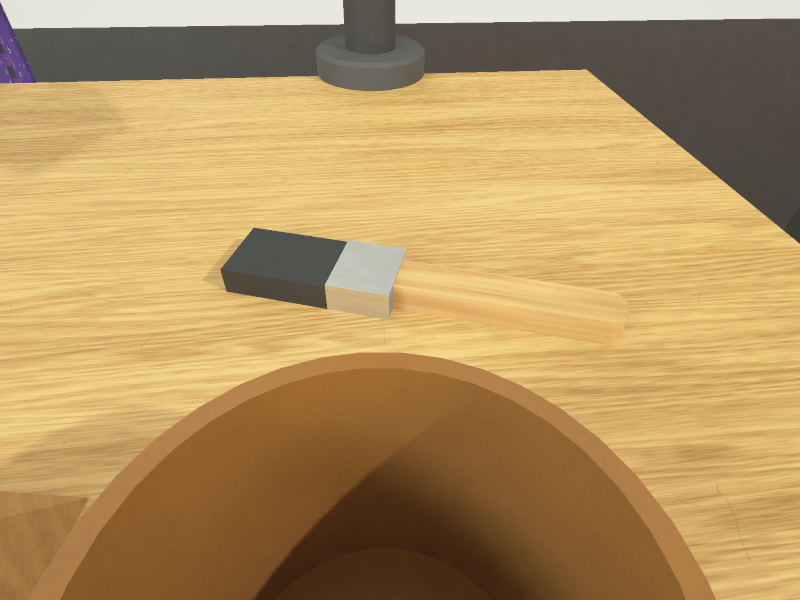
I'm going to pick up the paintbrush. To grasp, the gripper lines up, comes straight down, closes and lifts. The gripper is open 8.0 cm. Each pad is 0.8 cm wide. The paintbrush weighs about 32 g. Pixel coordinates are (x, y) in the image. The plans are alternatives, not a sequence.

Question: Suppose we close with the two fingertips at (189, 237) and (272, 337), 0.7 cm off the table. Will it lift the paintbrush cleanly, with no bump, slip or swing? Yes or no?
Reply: No

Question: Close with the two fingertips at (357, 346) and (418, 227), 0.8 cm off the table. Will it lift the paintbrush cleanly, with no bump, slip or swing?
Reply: Yes

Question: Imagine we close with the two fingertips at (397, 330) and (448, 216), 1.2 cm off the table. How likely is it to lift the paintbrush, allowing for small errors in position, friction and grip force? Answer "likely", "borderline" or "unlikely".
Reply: borderline

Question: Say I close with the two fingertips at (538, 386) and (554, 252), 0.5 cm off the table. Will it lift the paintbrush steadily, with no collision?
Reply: Yes

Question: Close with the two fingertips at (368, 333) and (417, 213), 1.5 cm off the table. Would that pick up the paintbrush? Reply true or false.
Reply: false

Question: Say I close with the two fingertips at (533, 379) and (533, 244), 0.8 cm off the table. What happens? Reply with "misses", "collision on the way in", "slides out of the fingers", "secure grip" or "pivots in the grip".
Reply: secure grip
